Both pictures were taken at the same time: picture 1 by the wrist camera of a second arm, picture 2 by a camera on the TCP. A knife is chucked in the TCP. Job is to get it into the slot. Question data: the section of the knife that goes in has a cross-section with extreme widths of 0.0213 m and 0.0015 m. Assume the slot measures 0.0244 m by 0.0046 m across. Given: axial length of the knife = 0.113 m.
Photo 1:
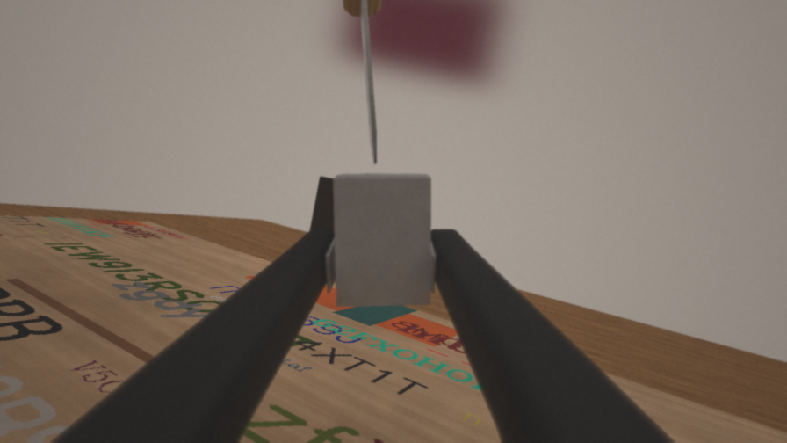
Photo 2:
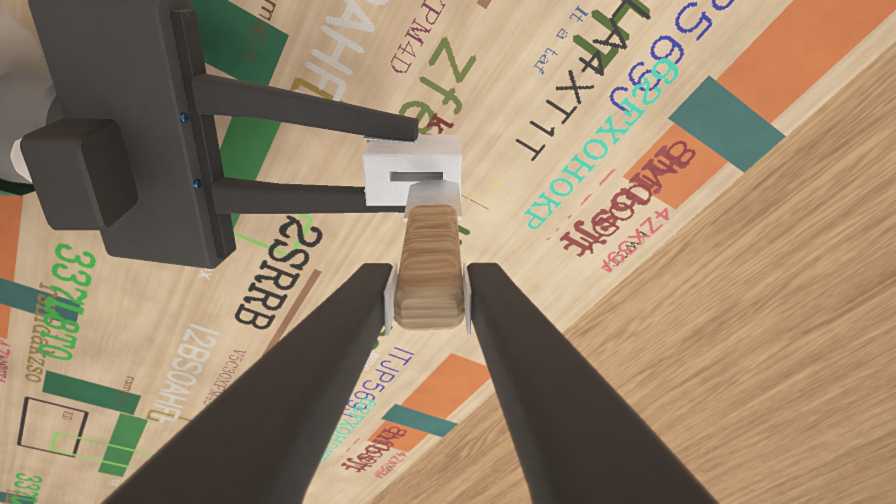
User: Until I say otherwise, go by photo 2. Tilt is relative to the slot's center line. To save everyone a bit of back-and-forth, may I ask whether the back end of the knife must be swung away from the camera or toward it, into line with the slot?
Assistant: Away
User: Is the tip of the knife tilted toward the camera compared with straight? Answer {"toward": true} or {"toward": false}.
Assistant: {"toward": false}
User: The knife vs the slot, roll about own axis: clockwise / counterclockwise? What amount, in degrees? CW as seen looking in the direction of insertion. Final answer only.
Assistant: 2° counterclockwise
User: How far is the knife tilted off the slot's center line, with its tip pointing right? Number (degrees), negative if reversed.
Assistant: -1
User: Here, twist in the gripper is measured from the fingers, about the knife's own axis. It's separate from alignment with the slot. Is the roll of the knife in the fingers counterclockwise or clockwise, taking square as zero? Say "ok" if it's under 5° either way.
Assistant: ok
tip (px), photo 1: x=375, y=163
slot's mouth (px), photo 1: x=373, y=173
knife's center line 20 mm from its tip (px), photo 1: x=370, y=101
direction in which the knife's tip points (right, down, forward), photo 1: [0.07, 0.99, 0.09]
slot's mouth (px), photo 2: x=416, y=176
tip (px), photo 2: x=434, y=180
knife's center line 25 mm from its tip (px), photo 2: x=433, y=198
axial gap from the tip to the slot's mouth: 3 mm
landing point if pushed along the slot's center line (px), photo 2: x=434, y=178
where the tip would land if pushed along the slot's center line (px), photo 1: x=375, y=173
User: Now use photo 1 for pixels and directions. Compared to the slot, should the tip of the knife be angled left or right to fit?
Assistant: Left.
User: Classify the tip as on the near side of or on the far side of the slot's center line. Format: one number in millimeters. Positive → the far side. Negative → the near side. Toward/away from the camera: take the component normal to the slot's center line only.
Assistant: 8
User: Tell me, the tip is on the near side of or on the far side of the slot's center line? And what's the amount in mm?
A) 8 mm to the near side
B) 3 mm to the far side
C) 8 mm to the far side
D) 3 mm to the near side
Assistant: C
